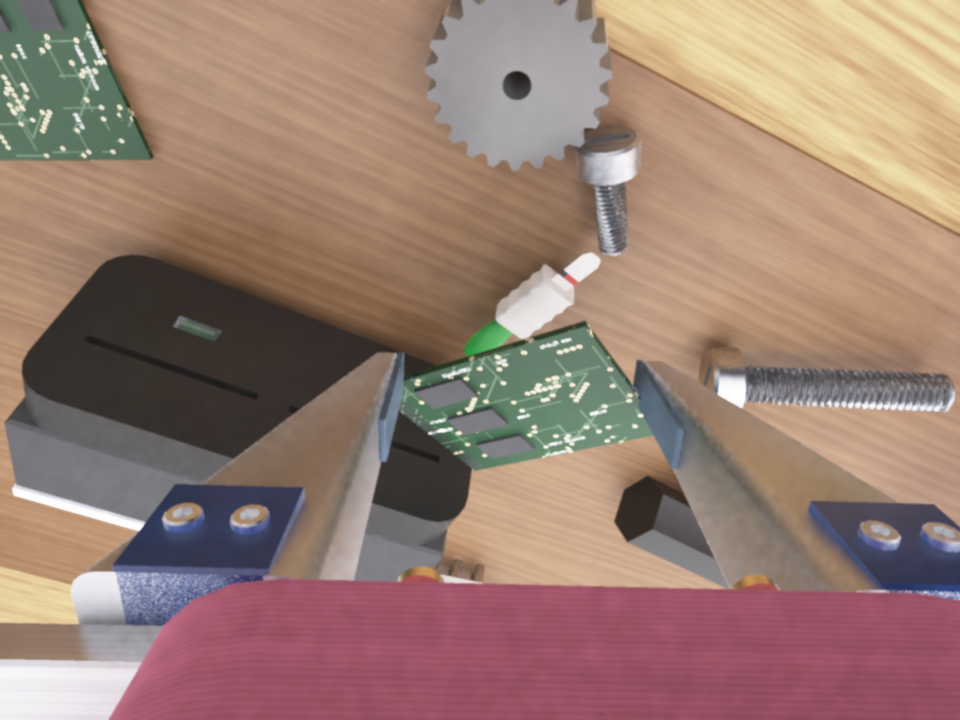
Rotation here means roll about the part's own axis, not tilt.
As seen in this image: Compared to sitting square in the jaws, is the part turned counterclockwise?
No
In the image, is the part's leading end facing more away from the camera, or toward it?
Away
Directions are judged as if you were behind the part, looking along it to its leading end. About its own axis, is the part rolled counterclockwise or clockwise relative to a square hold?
Clockwise
